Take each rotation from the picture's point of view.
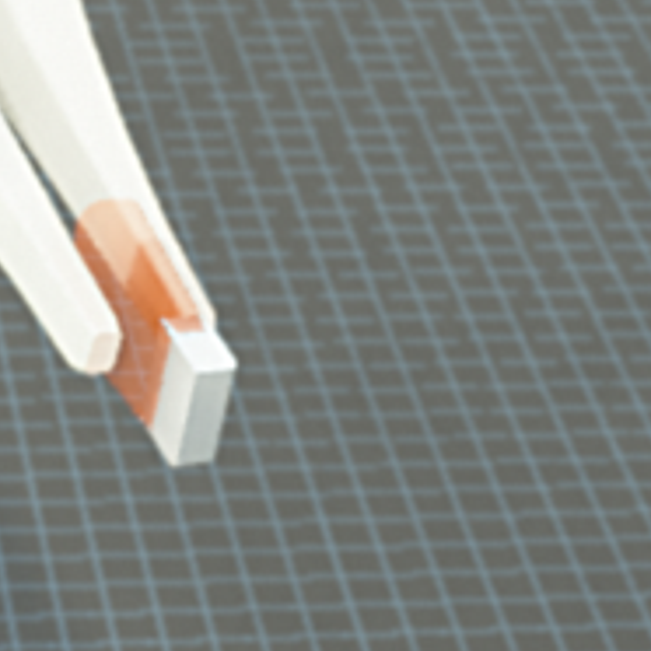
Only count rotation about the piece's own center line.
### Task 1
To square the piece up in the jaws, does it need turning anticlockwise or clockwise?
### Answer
Clockwise
